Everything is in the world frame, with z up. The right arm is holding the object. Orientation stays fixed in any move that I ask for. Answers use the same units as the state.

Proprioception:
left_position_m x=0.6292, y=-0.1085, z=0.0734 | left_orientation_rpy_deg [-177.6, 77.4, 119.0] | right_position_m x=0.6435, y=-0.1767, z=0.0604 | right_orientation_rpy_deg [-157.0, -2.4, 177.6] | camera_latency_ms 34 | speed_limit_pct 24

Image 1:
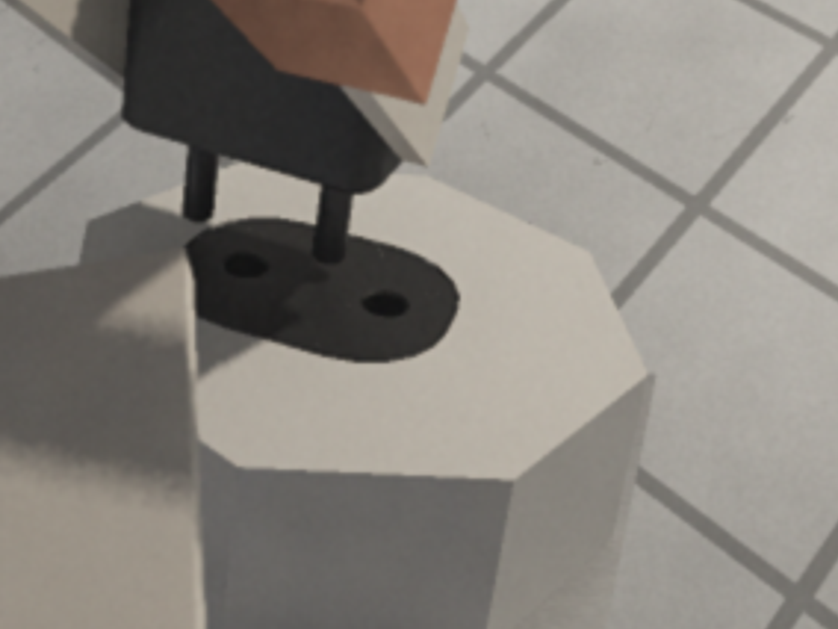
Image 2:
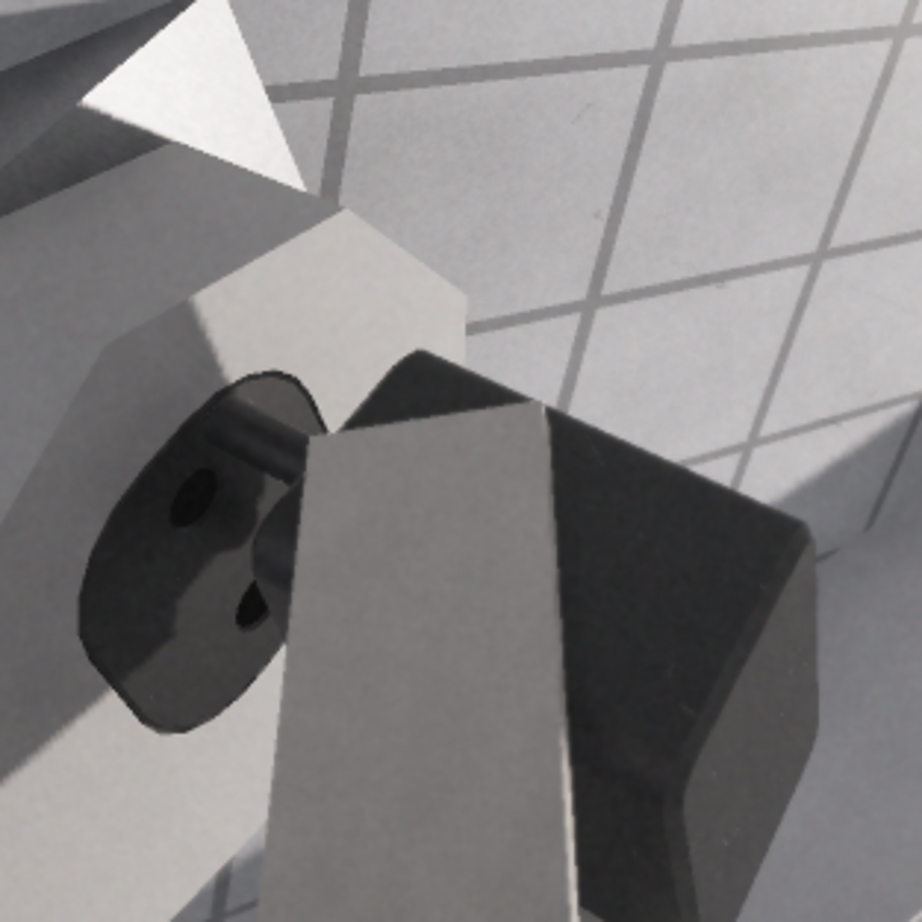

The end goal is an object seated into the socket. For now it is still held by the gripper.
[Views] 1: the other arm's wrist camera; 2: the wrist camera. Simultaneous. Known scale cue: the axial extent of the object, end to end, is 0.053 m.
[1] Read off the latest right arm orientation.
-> [-157.0, -2.4, 177.6]
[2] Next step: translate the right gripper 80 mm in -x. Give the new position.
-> x=0.5635, y=-0.1767, z=0.0604
